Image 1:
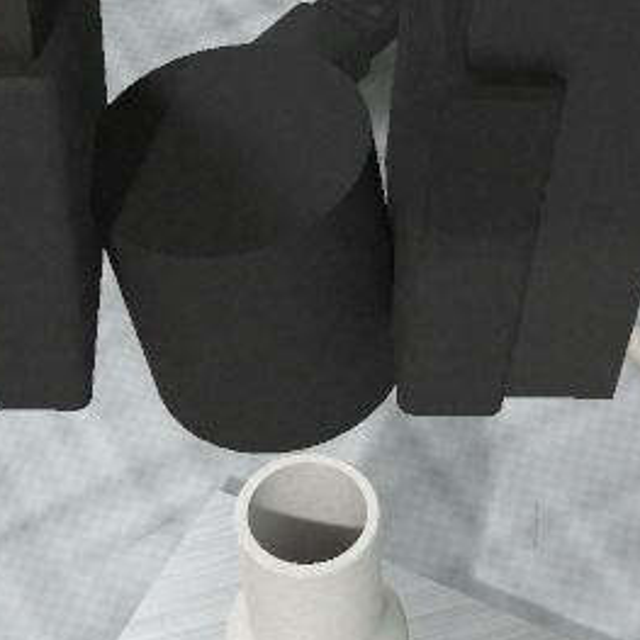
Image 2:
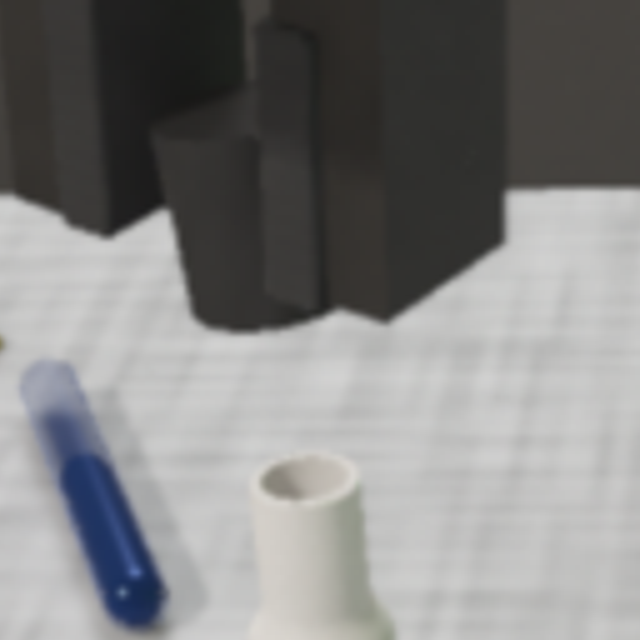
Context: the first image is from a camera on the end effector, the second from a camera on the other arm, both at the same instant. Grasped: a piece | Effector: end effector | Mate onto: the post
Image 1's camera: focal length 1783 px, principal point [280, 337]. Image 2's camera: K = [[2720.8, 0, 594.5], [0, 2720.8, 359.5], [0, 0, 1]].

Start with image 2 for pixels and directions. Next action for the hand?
Swing the piece's rear end 5 deg right and 5 deg toward the camera, pivoting on its bottom. Shift the piece 0.9 mm toward the camera. Then push it straight on.
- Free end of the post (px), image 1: [307, 512]
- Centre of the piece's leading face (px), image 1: [280, 349]
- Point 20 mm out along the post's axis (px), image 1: [295, 355]
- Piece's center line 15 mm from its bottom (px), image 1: [240, 203]
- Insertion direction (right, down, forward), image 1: [0.05, 0.62, 0.78]
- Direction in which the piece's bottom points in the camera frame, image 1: [0.17, 0.62, 0.77]
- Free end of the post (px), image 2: [304, 478]
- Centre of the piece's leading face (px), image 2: [279, 299]
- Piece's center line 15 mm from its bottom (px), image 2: [251, 158]
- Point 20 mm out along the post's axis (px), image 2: [285, 304]
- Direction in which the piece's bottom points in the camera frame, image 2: [0.14, 0.91, 0.39]
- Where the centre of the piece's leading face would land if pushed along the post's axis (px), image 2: [299, 474]
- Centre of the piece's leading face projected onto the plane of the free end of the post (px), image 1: [294, 509]
